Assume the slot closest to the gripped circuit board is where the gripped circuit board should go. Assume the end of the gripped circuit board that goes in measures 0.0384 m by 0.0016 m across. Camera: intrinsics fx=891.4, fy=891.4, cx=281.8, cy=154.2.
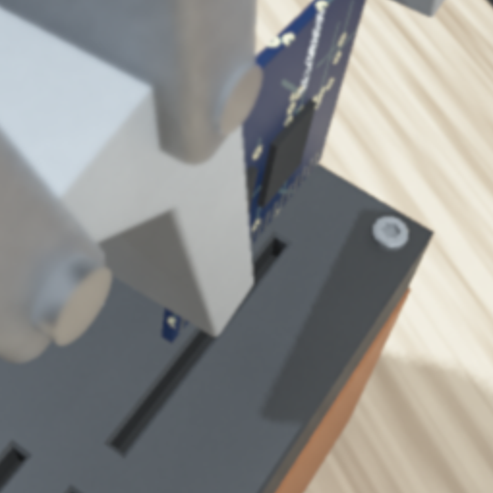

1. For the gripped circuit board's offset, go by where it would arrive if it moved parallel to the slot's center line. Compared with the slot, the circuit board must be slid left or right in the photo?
Left

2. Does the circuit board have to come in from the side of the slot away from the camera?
Yes

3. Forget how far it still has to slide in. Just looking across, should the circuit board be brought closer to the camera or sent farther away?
closer

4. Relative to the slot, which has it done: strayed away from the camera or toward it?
away

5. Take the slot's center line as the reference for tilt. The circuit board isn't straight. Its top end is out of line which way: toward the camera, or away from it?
away

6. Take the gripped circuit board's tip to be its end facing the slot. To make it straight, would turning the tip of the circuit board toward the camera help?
No

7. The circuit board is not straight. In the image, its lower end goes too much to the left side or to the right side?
left

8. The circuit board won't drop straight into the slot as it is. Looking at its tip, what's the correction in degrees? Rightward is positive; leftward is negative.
+3°

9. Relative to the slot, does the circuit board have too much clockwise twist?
No.

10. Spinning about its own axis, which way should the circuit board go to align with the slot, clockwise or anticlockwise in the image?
It should go clockwise.

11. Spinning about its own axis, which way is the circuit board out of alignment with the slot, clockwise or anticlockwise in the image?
It's out anticlockwise.
